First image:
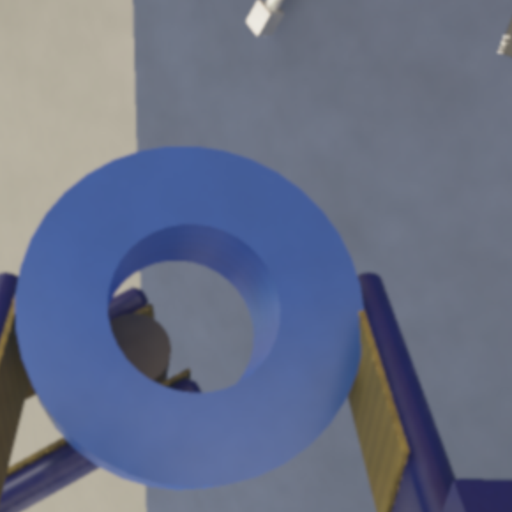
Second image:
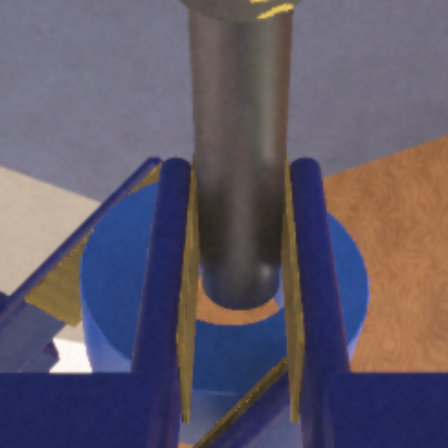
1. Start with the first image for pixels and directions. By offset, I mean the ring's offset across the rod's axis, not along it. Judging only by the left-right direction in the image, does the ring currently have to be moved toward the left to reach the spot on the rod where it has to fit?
Yes
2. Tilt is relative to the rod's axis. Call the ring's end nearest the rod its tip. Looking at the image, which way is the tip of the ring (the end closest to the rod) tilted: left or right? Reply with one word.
left
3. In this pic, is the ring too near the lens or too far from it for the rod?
Too far
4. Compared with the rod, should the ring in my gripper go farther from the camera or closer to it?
It should go closer to the camera.
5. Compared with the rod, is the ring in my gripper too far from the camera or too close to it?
It's too far from the camera.
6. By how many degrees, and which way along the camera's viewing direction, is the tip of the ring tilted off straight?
4° away from the camera
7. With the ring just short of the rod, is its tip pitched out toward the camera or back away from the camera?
Back away from the camera
